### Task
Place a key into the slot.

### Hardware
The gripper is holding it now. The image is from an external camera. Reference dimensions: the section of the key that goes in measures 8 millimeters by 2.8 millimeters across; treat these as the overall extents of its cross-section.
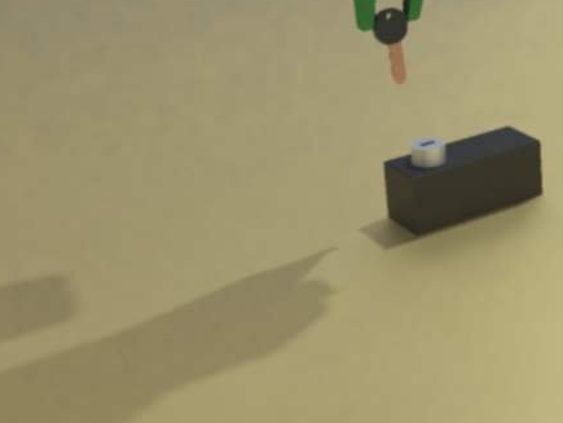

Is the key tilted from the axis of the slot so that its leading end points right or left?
right
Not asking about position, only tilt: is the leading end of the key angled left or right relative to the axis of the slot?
right
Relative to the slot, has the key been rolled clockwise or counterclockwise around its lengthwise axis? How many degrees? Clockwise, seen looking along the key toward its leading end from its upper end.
Hard to tell from this view: probably between 20° clockwise and 19° counterclockwise. A closer look or another angle would help.
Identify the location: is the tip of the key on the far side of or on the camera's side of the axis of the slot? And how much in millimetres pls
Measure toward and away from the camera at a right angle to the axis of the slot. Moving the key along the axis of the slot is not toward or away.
far side, 2.6 mm
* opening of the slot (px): (427, 143)
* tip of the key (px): (399, 83)
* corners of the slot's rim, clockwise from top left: (419, 144), (432, 140), (436, 142), (422, 146)
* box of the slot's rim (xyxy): [419, 140, 436, 146]
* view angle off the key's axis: 70°
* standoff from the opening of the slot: 33.1 mm
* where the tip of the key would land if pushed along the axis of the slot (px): (404, 143)
